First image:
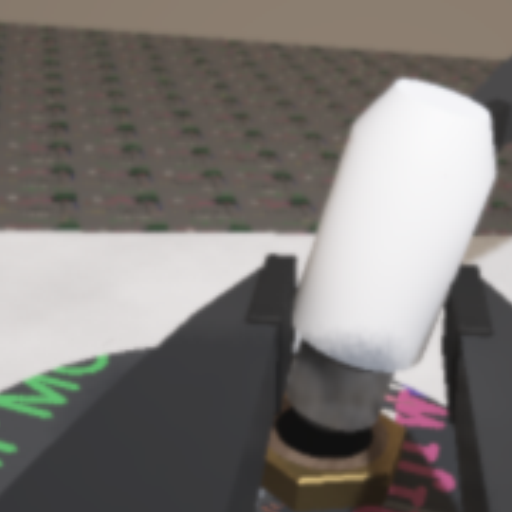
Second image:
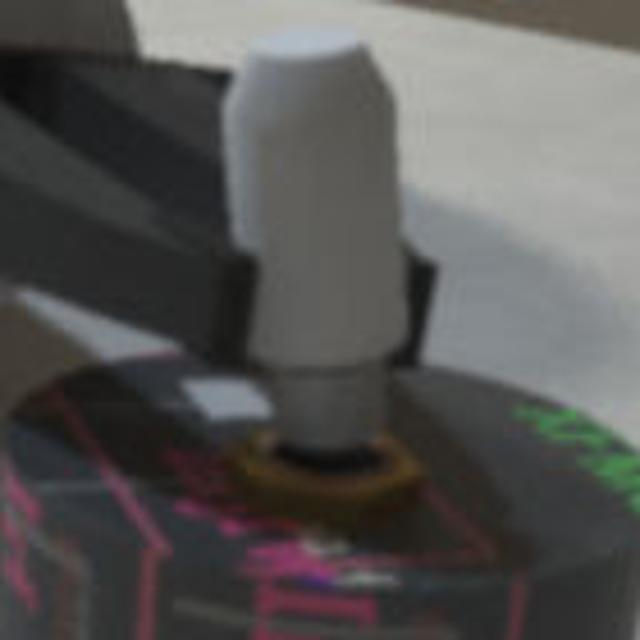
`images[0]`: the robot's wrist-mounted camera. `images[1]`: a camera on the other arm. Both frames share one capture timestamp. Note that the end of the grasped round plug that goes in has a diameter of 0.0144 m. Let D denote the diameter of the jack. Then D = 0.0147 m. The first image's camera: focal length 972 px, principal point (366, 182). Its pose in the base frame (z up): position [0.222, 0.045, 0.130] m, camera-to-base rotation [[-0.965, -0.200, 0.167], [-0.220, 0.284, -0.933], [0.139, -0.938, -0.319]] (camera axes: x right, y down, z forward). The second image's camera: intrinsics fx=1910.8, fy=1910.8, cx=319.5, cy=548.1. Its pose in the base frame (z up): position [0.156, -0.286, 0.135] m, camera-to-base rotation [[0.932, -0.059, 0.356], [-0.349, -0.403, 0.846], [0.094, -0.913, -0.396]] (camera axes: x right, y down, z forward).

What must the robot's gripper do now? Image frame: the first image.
Swing the grasped round plug's top 10° to the left, pivoting on its tip. Move the grasped round plug 1.0 mm toward the viewer. Then push it straight in.
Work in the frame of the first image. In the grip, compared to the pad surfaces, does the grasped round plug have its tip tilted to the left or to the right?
Left
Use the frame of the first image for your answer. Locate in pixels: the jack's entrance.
(324, 430)
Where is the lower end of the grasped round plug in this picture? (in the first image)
(327, 411)
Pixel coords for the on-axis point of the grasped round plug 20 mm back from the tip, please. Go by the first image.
(370, 295)
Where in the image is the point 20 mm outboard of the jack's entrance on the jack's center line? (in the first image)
(342, 308)
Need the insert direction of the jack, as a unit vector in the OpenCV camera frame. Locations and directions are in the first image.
[-0.14, 0.94, 0.32]
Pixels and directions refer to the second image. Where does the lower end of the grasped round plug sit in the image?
(332, 438)
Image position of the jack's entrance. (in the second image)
(326, 455)
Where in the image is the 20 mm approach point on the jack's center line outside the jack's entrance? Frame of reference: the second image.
(342, 303)
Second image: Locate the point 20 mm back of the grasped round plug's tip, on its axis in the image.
(322, 289)
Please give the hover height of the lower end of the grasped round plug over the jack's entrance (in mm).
2.6
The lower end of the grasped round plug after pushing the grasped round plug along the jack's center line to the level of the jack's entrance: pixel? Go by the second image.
(330, 457)
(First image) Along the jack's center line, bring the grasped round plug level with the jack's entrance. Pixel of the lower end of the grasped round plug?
(325, 426)
